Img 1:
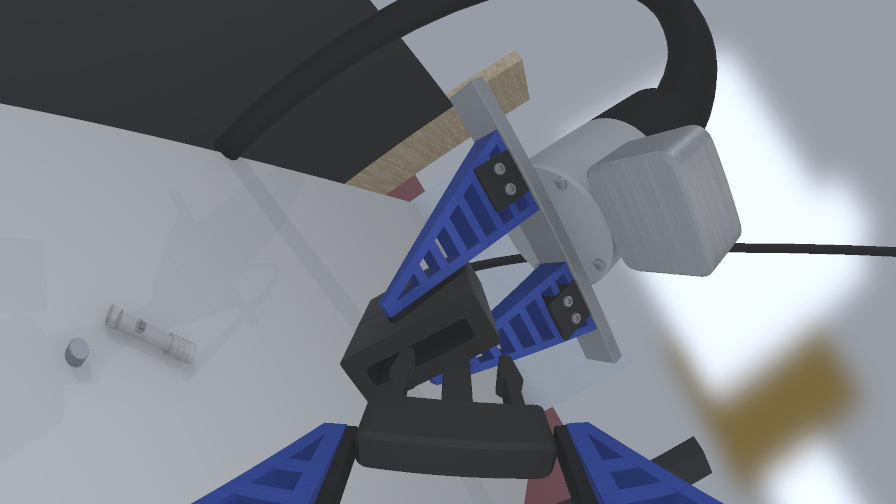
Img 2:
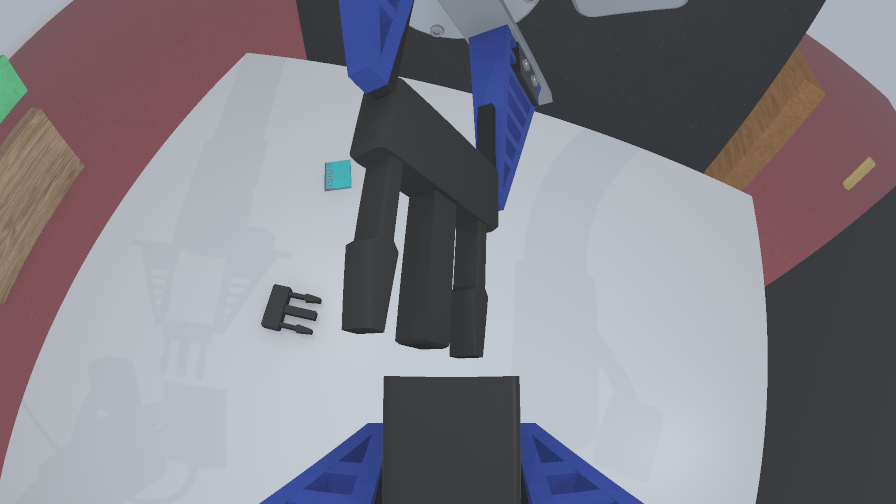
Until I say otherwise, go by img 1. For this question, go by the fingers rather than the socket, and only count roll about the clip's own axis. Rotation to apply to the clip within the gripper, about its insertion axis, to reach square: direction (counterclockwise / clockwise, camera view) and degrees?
counterclockwise, 5°
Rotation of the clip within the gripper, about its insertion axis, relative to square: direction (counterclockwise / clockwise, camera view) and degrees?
clockwise, 5°
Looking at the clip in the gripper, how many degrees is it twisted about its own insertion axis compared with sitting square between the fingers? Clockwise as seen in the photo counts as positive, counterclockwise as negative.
5°
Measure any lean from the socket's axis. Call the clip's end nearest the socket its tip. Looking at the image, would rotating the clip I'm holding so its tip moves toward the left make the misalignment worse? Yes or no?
No
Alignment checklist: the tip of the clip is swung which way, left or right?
right
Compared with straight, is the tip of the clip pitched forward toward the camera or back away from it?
The tip is pitched back away from the camera.
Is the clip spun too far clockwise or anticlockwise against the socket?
clockwise
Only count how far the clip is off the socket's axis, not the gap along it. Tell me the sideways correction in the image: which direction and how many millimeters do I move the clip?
Left, 10.5 mm
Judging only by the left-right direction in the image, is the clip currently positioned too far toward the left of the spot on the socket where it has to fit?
No
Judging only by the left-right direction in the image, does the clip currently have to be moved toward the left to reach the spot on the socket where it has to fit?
Yes
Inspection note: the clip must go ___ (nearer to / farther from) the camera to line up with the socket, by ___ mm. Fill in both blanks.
Farther from, 0.7 mm
